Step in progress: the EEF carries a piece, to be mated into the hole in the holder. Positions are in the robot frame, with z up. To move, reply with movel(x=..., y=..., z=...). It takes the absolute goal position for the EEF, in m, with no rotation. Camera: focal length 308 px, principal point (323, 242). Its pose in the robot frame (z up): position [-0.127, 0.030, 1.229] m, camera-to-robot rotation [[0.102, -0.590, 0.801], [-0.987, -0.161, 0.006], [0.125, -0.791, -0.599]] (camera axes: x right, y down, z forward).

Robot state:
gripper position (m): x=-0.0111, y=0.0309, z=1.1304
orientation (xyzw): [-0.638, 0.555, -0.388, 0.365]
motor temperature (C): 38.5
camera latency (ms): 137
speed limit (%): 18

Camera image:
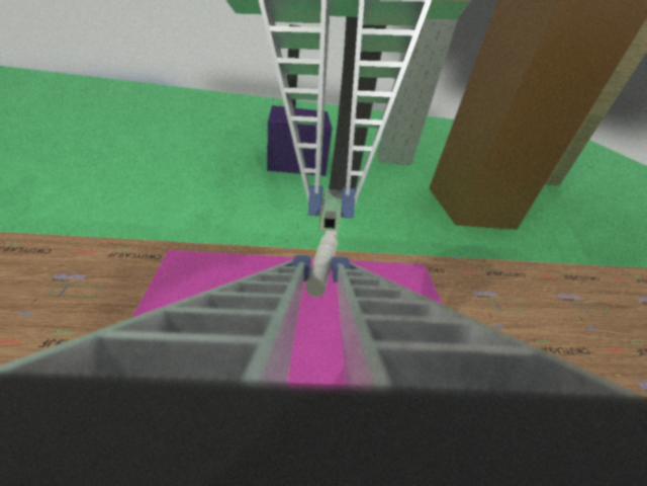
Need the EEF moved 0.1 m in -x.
movel(x=-0.1111, y=0.0309, z=1.1304)
